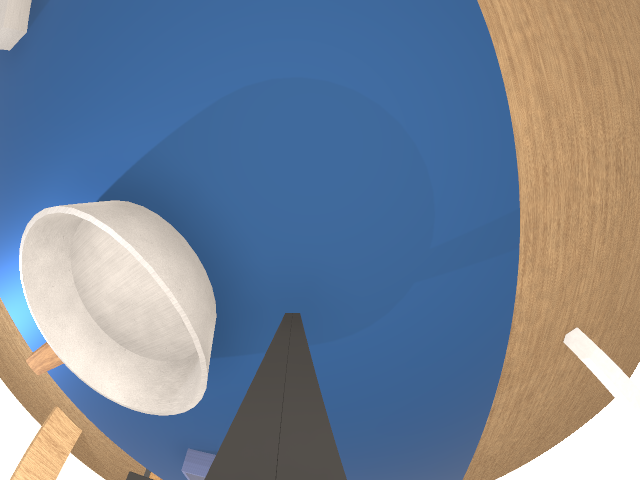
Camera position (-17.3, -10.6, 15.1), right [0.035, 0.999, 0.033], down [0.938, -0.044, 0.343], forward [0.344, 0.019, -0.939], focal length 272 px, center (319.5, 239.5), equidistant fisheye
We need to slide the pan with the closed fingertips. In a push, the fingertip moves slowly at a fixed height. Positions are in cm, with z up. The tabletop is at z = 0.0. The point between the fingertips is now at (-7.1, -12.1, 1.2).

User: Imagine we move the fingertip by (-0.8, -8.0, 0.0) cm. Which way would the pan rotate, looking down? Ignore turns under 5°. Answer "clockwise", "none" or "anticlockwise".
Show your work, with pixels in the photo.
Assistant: The push goes from (293, 318) to (175, 306).
In the photo, it goes mostly left.
The center of mass is at (115, 307). Projected to the push's height, it's at (120, 302).
The push's line passes through the center of mass.
Pushing left, through the center of mass, slides it with almost no turn.
Answer: none
